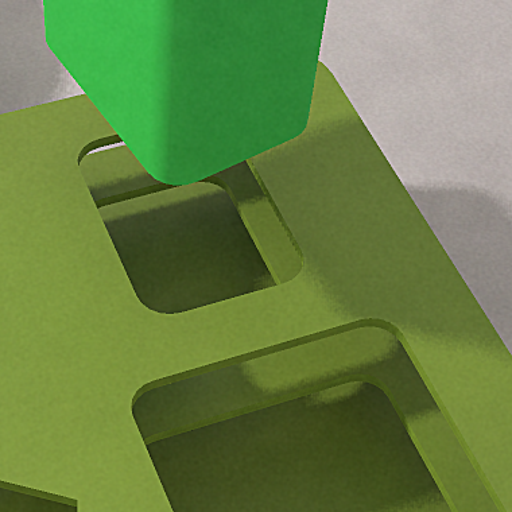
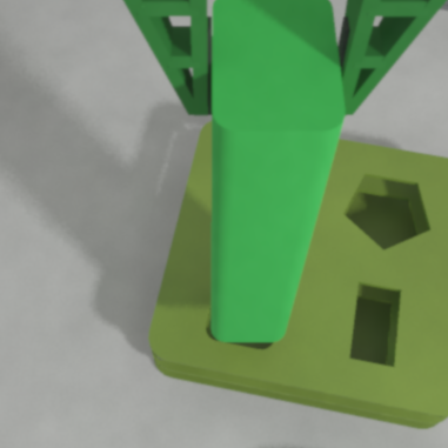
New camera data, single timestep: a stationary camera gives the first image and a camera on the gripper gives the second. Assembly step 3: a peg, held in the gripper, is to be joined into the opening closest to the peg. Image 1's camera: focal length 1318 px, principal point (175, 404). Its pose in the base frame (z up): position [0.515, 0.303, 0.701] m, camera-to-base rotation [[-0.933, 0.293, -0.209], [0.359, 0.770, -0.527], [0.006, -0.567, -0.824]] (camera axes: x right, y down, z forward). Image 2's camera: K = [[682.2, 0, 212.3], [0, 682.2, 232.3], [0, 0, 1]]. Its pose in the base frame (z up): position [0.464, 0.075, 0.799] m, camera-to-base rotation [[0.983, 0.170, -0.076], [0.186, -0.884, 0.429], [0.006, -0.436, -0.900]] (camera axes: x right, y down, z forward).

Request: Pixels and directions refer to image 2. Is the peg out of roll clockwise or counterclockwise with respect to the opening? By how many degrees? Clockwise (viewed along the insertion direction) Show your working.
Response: Across its tip, its midline runs from (211, 291) to (283, 291)
Matched to the opening, that would run from (211, 284) to (283, 298)
So it's rolled about 12° counterclockwise
=> 12° counterclockwise
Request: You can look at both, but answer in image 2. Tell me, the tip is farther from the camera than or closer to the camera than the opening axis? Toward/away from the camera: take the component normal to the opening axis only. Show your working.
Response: Image 2: tip at (247, 291), opening at (246, 298)
Image 1: tip at (174, 75), opening at (187, 208)
Let g be the gap along the axis, d the offset away from image 2's camera, and s the offset to the right in image 2
s ≈ -0.1 mm
In image 2 it looks 2.3 mm out along the axis: 0.35 g + 0.94 d = 2.3
In image 1 it looks 19.1 mm out along the axis: 0.68 g - 0.67 d - 0.3 s = 19.1
Solving: g = 22.3 mm, d = -5.8 mm
=> Closer
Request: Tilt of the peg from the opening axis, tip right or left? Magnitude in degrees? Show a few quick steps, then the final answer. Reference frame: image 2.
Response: Tip at (247, 291)
50 mm back along its center line: (255, 223)
If it were straight, that would be at (256, 230)
The difference has a component of 1.6 px left
At about 3.41 px/mm, that's 1.6 / 3.41 = 0.5 mm
Its top leans asin(0.5 / 50) = 1° that way, so its tip points right
=> 1° right
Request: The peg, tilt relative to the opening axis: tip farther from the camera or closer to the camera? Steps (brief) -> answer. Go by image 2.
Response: Tip at (247, 291)
50 mm back along its center line: (255, 223)
If it were straight, that would be at (256, 230)
The difference has a component of 7.5 px farther from the camera
At about 3.04 px/mm, that's 7.5 / 3.04 = 2.5 mm
Its top leans asin(2.5 / 50) = 3° that way, so its tip points closer to the camera
=> Closer
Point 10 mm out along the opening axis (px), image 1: (188, 162)
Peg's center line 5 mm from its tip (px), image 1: (175, 49)
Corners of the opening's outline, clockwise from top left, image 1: (69, 146), (222, 107), (314, 274), (148, 321)
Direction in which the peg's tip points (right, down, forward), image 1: [-0.03, 0.53, 0.85]
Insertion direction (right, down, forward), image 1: [-0.01, 0.57, 0.82]
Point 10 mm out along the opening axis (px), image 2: (248, 288)
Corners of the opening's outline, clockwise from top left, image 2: (222, 247), (288, 260), (272, 352), (203, 338)
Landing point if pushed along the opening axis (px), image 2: (244, 312)
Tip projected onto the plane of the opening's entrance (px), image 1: (173, 182)
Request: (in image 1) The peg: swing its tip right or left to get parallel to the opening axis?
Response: Right
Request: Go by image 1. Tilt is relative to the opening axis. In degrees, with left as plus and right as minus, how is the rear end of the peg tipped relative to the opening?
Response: -2°
